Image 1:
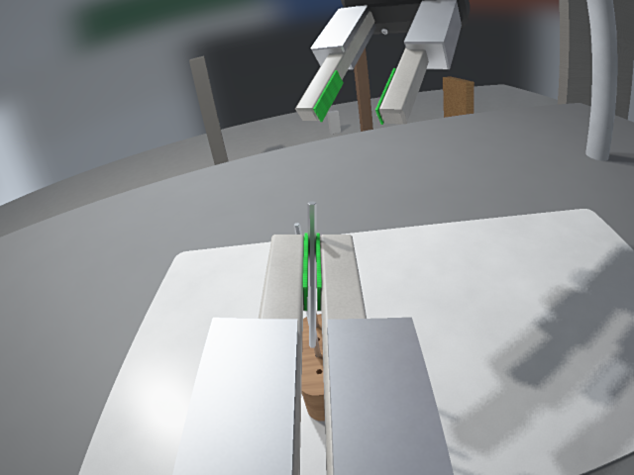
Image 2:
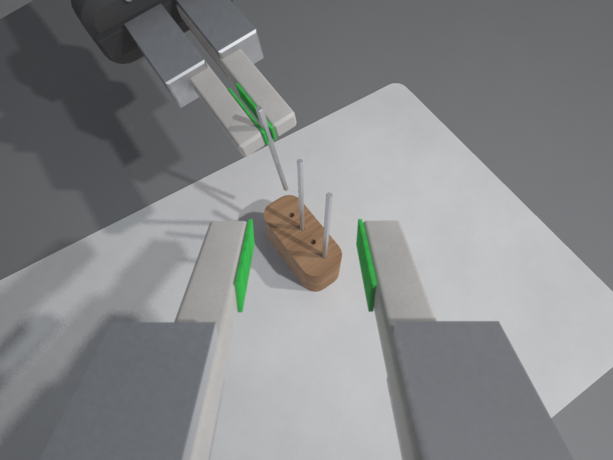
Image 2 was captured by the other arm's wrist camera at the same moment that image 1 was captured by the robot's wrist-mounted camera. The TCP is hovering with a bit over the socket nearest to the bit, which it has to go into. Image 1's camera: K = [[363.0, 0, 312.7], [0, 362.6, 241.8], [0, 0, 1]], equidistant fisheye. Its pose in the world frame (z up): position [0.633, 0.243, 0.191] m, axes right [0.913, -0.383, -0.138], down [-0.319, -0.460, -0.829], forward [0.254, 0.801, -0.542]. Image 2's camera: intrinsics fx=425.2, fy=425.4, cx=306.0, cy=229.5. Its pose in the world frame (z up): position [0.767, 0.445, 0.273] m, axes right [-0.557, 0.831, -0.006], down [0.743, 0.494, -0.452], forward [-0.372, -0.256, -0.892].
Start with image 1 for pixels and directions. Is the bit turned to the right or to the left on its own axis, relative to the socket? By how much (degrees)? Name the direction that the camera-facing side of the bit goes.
Hard to tell from this view: probably between 38.0° left and 10.0° right. A closer look or another angle would help.
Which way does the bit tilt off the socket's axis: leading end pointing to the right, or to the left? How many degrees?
Left, 7.9°
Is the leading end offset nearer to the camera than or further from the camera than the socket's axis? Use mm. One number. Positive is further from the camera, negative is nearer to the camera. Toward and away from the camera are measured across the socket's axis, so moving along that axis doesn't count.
-3.8
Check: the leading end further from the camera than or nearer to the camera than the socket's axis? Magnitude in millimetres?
Nearer, 3.8 mm
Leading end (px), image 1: [312, 345]
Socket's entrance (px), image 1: [319, 371]
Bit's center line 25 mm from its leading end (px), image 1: [312, 308]
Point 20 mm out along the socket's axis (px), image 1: [314, 348]
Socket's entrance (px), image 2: [291, 214]
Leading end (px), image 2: [286, 188]
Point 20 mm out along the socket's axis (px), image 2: [290, 199]
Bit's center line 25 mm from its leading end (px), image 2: [279, 167]
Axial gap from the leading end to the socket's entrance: 27.0 mm
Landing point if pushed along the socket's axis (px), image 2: [288, 210]
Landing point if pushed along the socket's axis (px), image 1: [319, 377]
